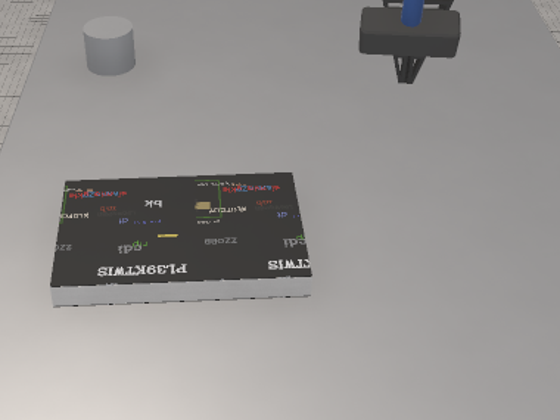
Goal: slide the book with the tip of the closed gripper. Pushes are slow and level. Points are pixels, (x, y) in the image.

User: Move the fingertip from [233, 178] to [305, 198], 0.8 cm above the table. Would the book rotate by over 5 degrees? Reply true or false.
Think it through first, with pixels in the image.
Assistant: In the image, it goes mostly right.
The center of mass is at [180, 235].
The push's line passes above the center of mass.
Pushing right, above the center of mass, turns it clockwise.
Answer: true
